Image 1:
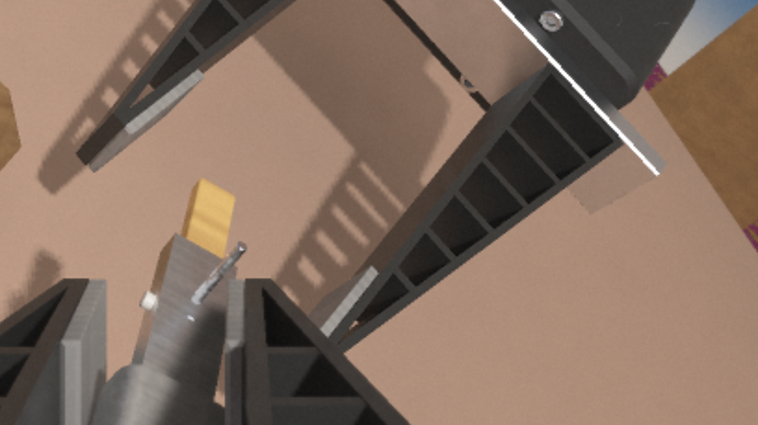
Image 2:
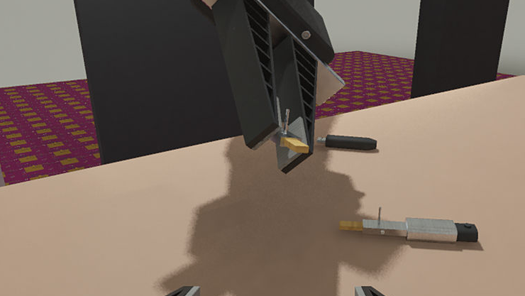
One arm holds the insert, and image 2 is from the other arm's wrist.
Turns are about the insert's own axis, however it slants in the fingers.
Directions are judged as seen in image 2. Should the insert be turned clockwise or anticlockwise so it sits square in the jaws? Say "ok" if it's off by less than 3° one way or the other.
clockwise
